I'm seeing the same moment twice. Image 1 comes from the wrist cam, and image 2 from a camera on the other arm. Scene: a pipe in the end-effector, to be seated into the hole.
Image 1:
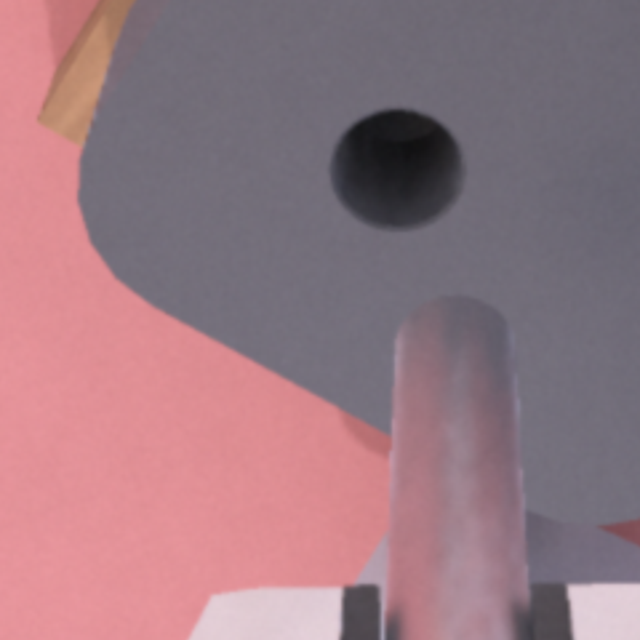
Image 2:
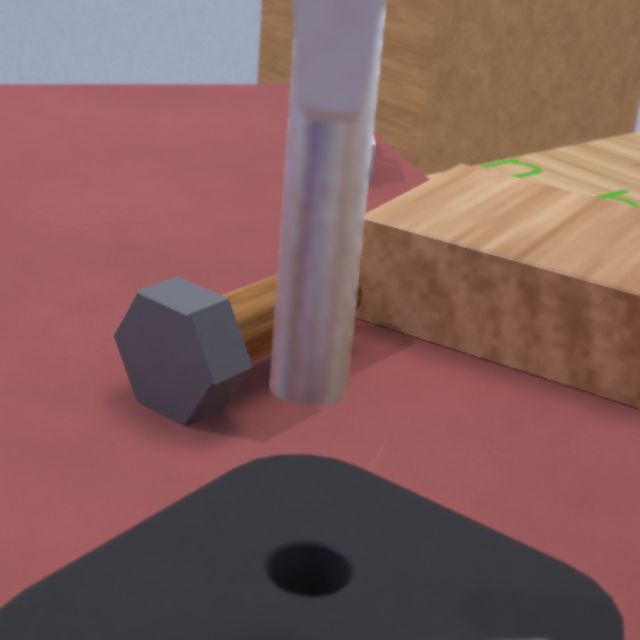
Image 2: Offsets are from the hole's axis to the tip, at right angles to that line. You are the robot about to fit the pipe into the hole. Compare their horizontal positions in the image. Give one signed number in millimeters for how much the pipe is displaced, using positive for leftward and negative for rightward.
+1.9 mm
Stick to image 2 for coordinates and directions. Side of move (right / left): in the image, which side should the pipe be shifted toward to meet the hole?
Right
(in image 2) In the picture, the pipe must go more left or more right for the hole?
More right
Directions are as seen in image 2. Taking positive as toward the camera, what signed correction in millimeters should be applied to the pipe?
-4.0 mm
